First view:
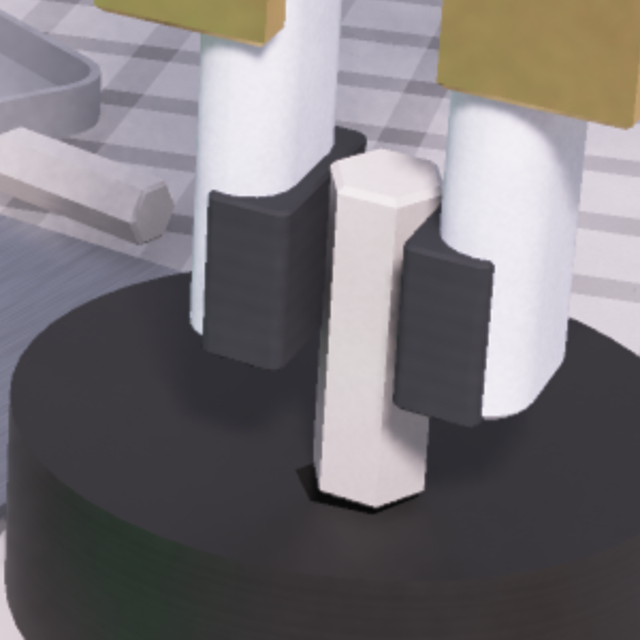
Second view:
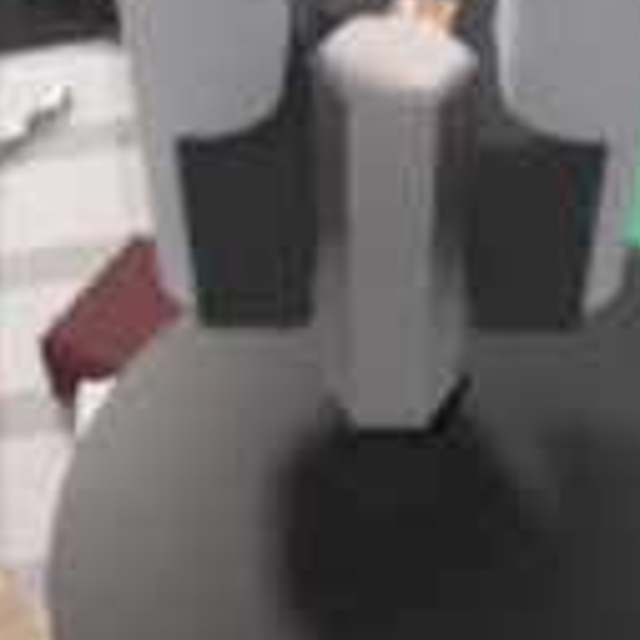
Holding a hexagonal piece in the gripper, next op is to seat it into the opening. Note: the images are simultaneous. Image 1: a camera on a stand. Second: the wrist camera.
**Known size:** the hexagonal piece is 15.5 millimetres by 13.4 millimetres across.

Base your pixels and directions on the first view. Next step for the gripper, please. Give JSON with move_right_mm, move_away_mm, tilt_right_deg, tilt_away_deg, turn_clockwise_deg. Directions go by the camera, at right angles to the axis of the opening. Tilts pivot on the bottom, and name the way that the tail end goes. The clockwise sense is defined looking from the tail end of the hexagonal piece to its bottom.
{"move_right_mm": -1.4, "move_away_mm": -0.1, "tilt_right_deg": 0, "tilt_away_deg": 5, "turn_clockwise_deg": -7}
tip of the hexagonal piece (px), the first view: [367, 478]
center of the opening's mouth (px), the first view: [356, 483]
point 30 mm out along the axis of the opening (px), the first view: [372, 274]
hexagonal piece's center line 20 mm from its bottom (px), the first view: [376, 346]
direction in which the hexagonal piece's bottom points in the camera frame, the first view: [0.01, 0.92, 0.40]
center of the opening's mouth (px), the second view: [400, 384]
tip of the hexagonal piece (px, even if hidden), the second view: [389, 384]
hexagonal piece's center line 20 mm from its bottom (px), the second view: [390, 254]
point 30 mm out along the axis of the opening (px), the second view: [410, 197]
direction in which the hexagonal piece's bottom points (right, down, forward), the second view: [-0.01, 0.56, 0.83]
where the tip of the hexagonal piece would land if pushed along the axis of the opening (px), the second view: [389, 388]
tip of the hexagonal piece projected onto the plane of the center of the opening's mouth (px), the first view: [367, 483]

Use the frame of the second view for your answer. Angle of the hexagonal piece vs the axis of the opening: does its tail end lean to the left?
yes

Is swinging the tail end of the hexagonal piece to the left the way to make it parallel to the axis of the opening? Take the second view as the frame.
no
